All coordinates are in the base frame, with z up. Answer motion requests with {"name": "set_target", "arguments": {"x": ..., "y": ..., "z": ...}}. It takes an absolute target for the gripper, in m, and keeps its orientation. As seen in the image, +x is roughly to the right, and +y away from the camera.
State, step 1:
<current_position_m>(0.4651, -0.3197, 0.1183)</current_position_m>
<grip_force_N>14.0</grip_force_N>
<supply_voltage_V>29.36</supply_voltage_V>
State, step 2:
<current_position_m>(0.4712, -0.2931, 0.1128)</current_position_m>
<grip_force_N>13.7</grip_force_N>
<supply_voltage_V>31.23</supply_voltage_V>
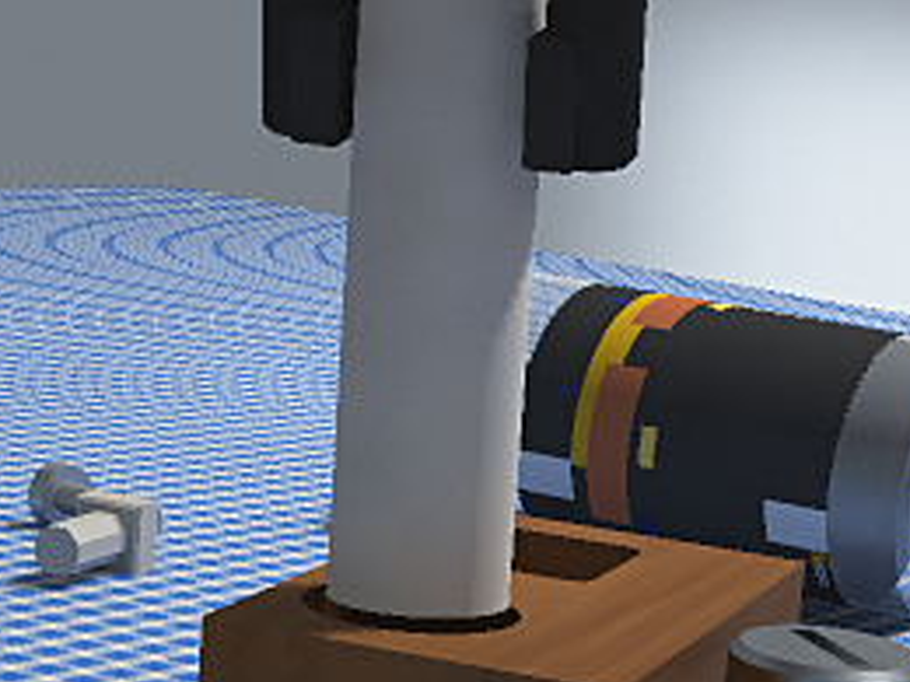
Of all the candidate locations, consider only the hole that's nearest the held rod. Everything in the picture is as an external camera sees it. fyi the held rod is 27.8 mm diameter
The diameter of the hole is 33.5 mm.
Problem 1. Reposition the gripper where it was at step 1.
{"name": "set_target", "arguments": {"x": 0.4651, "y": -0.3197, "z": 0.1183}}
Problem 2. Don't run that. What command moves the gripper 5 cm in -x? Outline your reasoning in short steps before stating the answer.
Now at (0.4712, -0.2931, 0.1128)
Move by (-0.0500, 0.0000, 0.0000)
x: 0.4712 - 0.0500 = 0.4212
y: -0.2931 + 0.0000 = -0.2931
z: 0.1128 + 0.0000 = 0.1128
=> {"name": "set_target", "arguments": {"x": 0.4212, "y": -0.2931, "z": 0.1128}}
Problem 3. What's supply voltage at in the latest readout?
31.23 V
